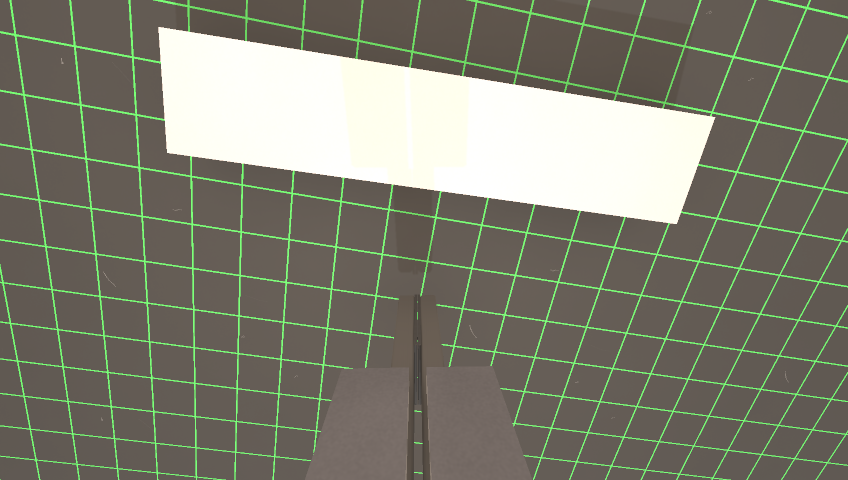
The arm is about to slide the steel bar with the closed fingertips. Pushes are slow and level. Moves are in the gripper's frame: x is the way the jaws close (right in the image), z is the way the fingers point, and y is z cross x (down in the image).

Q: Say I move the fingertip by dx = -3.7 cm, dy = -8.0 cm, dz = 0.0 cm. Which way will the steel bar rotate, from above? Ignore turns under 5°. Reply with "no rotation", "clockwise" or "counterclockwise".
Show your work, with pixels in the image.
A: The push goes from (417, 318) to (306, 107).
In the image, it goes mostly up.
The center of mass is at (440, 135).
The push's line passes left of the center of mass.
Pushing up, left of the center of mass, turns it clockwise.
Answer: clockwise

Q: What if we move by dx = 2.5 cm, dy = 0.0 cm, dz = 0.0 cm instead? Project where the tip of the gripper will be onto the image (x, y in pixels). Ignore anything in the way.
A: (477, 318)

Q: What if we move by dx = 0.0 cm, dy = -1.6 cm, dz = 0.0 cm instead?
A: (417, 281)

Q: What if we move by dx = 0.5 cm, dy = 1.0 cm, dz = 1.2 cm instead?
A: (427, 324)

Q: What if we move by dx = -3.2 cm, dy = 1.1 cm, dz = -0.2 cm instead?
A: (340, 346)

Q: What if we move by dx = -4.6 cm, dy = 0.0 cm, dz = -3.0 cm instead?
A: (270, 369)

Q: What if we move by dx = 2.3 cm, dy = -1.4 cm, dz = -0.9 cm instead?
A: (479, 295)
